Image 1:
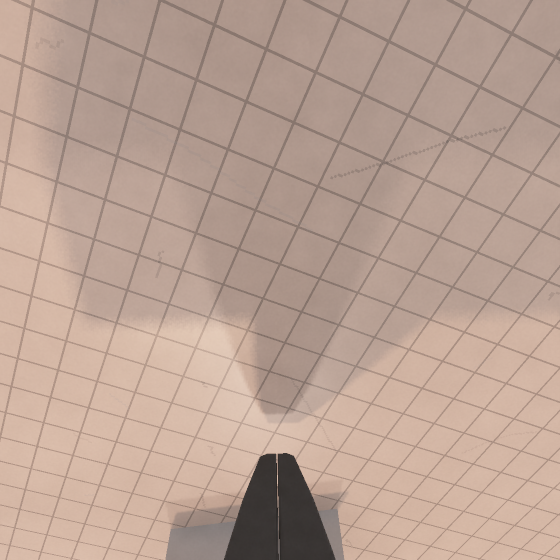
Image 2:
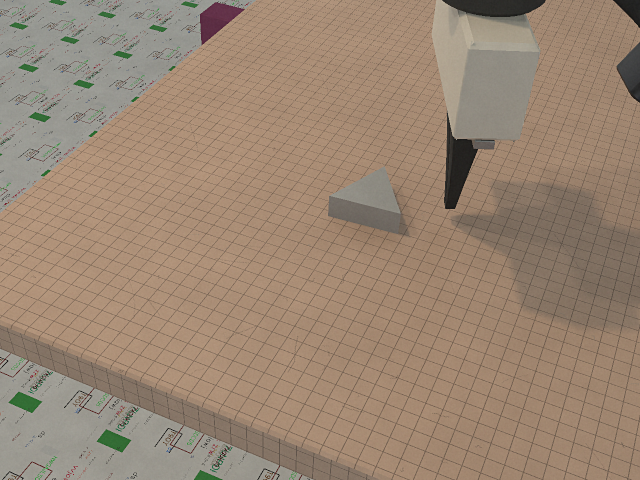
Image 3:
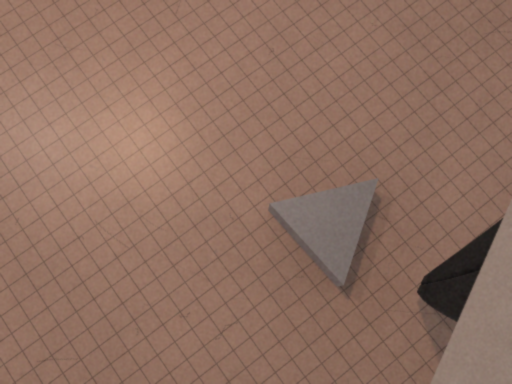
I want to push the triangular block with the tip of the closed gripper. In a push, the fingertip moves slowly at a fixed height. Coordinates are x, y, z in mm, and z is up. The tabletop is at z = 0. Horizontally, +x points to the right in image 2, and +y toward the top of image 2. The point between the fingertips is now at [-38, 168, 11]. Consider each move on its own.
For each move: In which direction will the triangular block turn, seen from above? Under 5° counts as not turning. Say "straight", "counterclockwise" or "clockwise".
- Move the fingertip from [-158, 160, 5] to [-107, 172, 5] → straight
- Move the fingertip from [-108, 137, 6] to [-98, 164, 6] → straight
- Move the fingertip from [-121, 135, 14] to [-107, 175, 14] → clockwise
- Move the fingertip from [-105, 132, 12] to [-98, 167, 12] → straight
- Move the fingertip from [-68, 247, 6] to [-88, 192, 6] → straight
